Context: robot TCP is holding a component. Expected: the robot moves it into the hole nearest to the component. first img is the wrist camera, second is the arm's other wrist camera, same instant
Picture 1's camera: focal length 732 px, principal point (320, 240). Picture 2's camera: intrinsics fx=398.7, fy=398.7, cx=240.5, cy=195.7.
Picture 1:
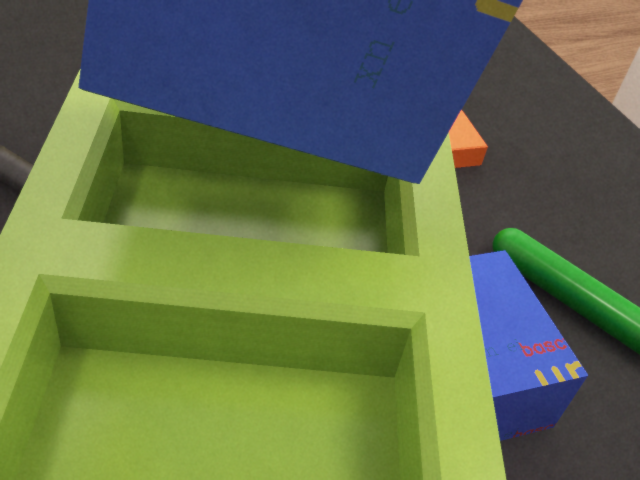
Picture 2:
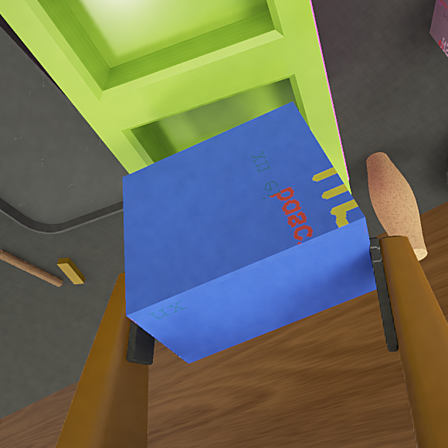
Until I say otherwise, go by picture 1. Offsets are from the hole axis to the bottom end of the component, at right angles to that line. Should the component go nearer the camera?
Yes
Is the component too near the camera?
No
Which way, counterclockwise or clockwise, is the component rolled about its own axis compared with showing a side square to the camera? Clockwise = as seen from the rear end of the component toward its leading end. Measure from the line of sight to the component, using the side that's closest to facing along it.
Counterclockwise
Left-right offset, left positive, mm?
-0.8 mm
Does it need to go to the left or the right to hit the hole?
left
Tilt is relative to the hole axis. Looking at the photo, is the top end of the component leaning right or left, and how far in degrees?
Right, 11.5°
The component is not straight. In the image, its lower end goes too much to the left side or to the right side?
left
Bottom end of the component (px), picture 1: (263, 88)
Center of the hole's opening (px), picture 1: (253, 169)
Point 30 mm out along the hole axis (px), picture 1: (264, 25)
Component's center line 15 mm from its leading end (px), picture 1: (288, 12)
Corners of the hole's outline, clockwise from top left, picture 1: (118, 102), (398, 134), (407, 247), (76, 211)
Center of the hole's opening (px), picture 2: (223, 143)
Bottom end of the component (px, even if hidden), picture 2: (224, 173)
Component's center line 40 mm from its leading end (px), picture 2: (254, 271)
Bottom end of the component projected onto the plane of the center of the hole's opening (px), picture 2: (223, 139)
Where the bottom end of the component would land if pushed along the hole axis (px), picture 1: (257, 163)
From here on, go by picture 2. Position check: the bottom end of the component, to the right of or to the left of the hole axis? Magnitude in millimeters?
0.0 mm
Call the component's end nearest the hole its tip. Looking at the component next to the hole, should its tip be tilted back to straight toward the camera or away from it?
Its tip should be tilted back toward the camera.
